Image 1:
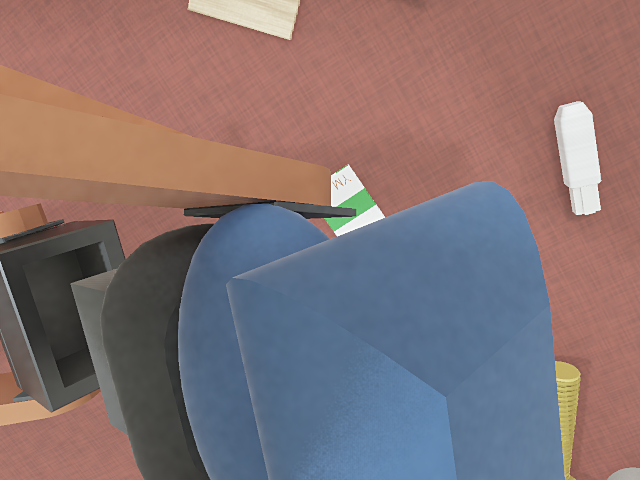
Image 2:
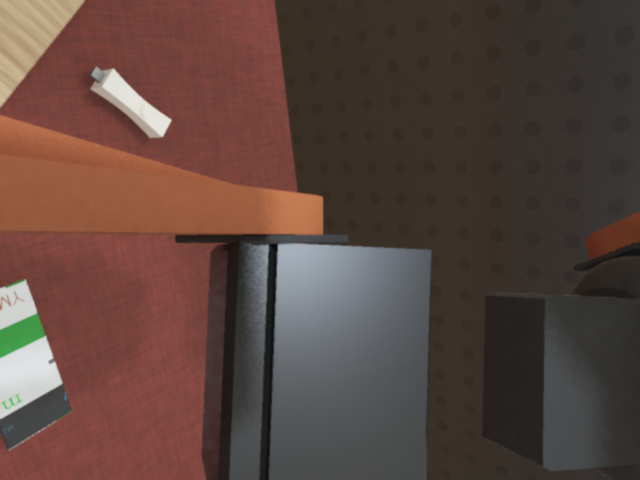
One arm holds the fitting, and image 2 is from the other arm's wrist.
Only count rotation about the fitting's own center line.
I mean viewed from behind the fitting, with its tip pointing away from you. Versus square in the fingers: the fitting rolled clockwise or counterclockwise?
Counterclockwise

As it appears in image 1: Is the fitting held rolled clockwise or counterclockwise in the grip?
Counterclockwise
